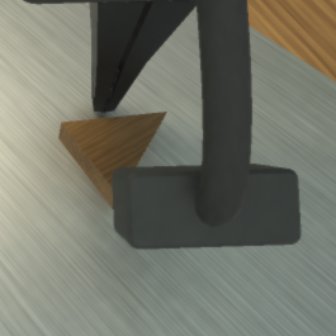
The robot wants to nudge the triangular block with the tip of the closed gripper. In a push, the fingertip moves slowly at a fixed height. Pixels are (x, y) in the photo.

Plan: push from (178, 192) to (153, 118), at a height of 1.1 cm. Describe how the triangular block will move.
It slides, and turns counterclockwise by about 20° (seen from above).
